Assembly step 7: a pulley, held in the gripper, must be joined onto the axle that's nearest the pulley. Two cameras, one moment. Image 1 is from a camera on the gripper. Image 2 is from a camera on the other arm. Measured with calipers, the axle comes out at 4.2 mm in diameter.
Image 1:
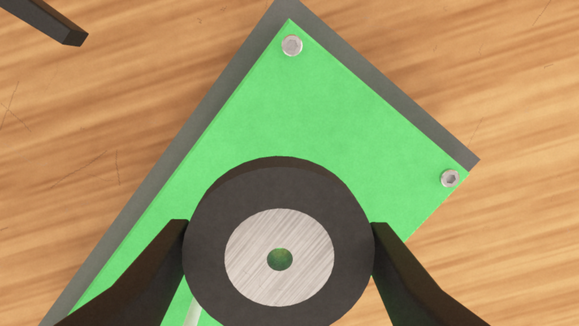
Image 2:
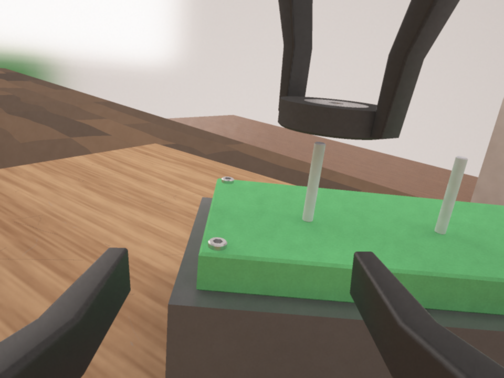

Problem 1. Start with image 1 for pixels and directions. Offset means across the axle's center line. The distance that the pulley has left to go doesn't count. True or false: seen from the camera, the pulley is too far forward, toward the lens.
True
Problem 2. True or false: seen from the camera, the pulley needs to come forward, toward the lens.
False
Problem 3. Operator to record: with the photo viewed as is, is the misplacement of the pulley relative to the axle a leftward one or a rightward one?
Leftward
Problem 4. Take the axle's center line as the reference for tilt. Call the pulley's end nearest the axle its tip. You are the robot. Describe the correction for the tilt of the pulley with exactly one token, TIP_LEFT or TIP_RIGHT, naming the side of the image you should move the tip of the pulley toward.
TIP_RIGHT
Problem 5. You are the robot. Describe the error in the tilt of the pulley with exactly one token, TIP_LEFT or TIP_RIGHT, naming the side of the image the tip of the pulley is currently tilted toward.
TIP_LEFT
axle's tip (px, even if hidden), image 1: (298, 228)
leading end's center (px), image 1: (278, 238)
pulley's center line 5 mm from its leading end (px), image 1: (279, 249)
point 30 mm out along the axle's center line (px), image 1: (308, 310)
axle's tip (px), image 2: (320, 142)
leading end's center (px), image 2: (332, 129)
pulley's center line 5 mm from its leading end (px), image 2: (334, 114)
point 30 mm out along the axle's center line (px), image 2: (334, 58)
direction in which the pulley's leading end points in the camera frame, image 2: [-0.09, 0.95, 0.31]
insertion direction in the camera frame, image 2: [-0.10, 0.94, 0.33]
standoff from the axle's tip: 6.2 mm
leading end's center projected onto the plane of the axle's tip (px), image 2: (329, 146)
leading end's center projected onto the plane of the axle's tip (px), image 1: (278, 226)
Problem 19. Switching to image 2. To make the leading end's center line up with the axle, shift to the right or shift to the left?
left
